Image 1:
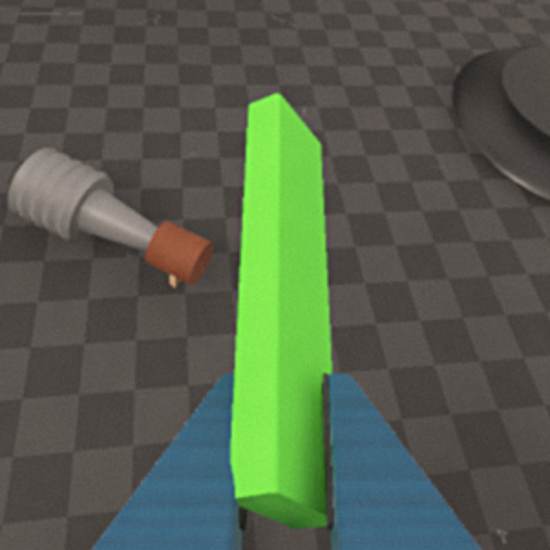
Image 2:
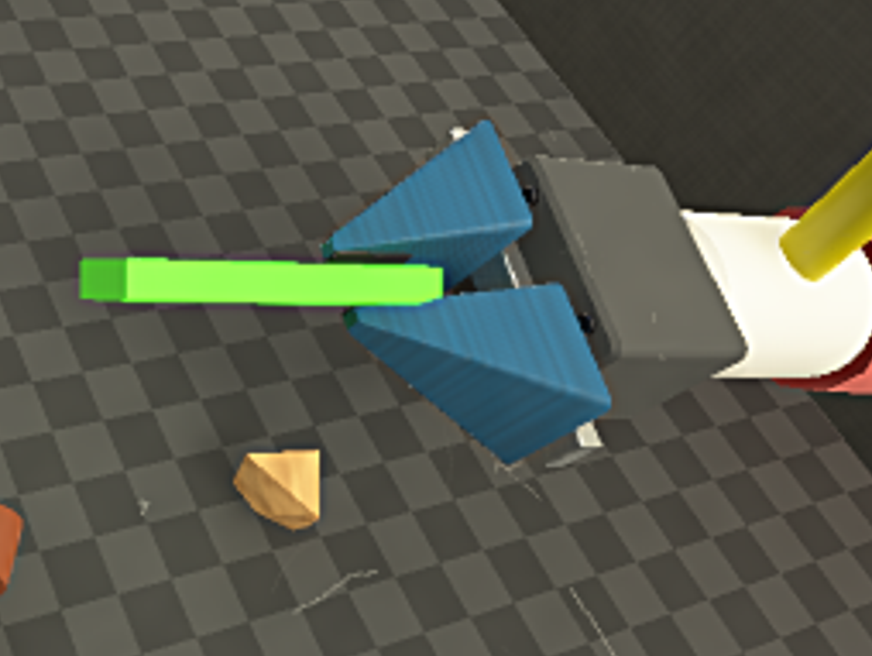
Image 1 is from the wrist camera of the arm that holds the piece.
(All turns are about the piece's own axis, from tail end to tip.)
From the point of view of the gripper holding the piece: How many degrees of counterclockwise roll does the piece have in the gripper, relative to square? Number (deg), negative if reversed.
29
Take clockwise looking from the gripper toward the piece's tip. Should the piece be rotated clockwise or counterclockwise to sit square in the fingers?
Clockwise
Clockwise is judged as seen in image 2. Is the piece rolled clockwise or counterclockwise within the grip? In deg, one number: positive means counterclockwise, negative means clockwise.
-29
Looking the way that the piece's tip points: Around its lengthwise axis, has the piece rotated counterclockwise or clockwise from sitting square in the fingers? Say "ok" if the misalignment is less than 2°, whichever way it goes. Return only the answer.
Counterclockwise
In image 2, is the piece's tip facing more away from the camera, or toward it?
Toward
